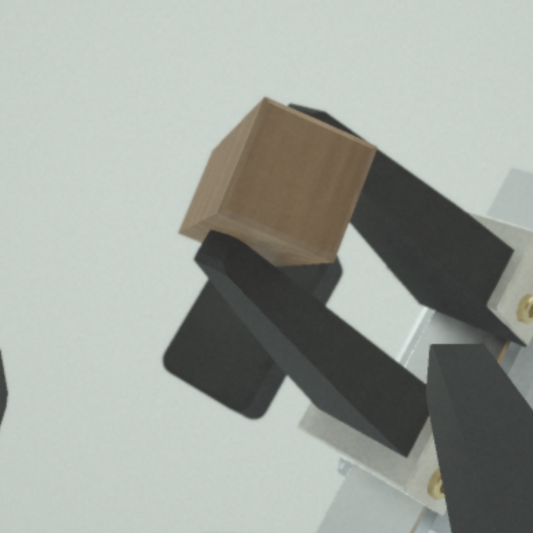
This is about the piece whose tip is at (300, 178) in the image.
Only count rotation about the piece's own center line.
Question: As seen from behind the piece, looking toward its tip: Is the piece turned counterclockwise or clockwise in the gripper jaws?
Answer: clockwise

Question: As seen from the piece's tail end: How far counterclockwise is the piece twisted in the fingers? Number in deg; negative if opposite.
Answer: -10
